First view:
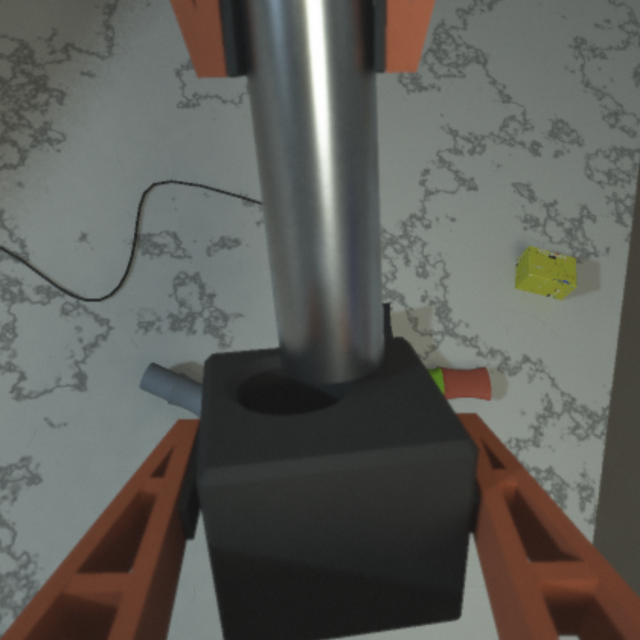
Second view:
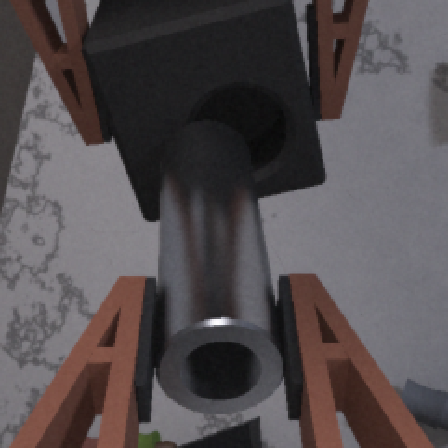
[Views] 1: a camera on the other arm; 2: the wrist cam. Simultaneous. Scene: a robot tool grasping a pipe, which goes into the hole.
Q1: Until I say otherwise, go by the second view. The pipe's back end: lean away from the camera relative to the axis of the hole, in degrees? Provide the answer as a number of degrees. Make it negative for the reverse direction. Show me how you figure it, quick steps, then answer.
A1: Tip at [206, 162]
50 mm back along its center line: [215, 292]
If it were straight, that would be at [205, 293]
The difference has a component of 0.3 px nearer to the camera
At about 4.3 px/mm, that's 0.3 / 4.3 = 0.1 mm
Its back end leans asin(0.1 / 50) = 0° that way
Final answer: 0

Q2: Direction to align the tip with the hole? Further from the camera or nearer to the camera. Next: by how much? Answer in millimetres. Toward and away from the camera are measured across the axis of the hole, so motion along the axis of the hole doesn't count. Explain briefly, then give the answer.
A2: The second view: tip at [206, 162], hole at [240, 135]
The first view: tip at [332, 358], hole at [290, 381]
Let g be the gap along the axis, d the offset away from the second view's camera, and s the offset to the right in the second view
s ≈ -8.3 mm
In the second view it looks 5.5 mm out along the axis: 0.45 g + 0.89 d + 0.05 s = 5.5
In the first view it looks 4.1 mm out along the axis: 0.89 g + 0.46 d + 0.07 s = 4.1
Solving: g = 2.5 mm, d = 5.4 mm
Final answer: 5.4 mm nearer

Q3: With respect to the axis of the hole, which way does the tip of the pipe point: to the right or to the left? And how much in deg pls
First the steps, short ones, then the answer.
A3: Tip at [206, 162]
50 mm back along its center line: [215, 292]
If it were straight, that would be at [205, 293]
The difference has a component of 10.3 px to the right
At about 5.45 px/mm, that's 10.3 / 5.45 = 1.9 mm
Its back end leans asin(1.9 / 50) = 2° that way, so its tip points to the left
Final answer: 2° left

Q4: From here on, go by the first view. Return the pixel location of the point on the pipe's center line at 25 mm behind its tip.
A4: [323, 238]

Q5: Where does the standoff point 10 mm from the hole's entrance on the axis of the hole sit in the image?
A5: [287, 336]

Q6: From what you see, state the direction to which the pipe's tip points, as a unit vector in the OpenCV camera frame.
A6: [0.06, 0.87, 0.49]

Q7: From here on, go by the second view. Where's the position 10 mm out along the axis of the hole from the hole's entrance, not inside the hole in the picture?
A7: [241, 155]

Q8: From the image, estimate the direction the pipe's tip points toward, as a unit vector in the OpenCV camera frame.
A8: [-0.06, -0.60, 0.80]

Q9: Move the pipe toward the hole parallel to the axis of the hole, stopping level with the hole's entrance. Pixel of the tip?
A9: [206, 157]

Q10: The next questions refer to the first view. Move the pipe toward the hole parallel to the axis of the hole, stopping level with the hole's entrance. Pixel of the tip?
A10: [333, 369]

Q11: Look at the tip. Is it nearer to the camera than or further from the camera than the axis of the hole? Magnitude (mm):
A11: 4.3 mm further

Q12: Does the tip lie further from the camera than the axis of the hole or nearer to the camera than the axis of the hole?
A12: Further
